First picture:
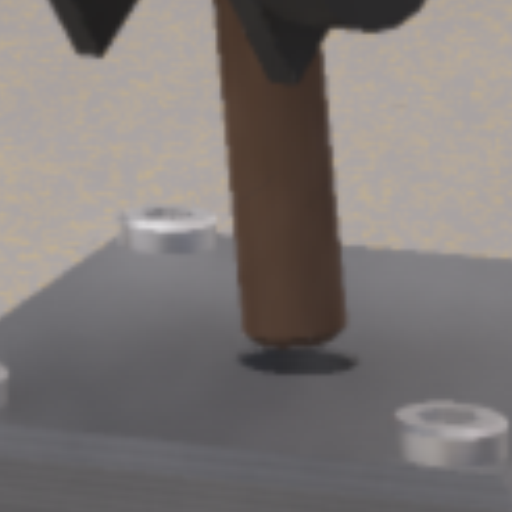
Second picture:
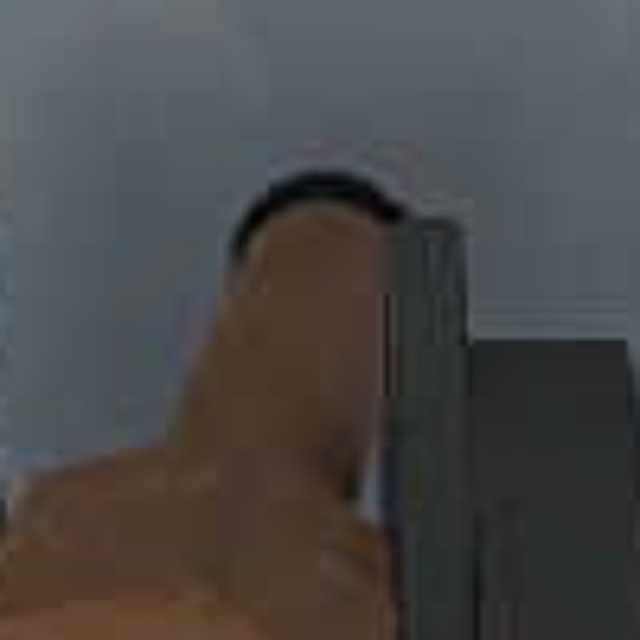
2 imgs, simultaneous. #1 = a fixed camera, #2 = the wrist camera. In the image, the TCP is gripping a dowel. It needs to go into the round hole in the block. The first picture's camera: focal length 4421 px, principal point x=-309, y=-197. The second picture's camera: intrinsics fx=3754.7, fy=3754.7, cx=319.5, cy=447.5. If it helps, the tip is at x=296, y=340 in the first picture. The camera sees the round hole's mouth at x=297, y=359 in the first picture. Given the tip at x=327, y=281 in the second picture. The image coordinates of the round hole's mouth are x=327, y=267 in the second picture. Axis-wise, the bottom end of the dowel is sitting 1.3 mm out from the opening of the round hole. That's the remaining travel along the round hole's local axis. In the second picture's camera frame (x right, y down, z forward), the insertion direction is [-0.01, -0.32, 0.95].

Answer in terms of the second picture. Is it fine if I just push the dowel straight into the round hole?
Not yet. Tilt the dowel's tail end 6 degrees to the right, pivoting on its tip. Then guide it straight in.

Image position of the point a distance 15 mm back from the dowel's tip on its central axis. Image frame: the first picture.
x=275, y=104

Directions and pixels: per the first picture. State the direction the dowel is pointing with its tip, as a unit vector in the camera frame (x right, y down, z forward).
[0.10, 0.99, 0.07]

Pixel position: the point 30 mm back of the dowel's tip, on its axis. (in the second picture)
x=226, y=561

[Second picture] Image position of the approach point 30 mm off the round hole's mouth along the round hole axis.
x=335, y=534

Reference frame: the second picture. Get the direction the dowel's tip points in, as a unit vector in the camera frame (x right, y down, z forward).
[0.10, -0.32, 0.94]

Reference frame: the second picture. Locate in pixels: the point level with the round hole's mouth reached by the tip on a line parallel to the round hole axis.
x=327, y=272

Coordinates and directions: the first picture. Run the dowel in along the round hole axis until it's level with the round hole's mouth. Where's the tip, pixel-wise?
x=295, y=360
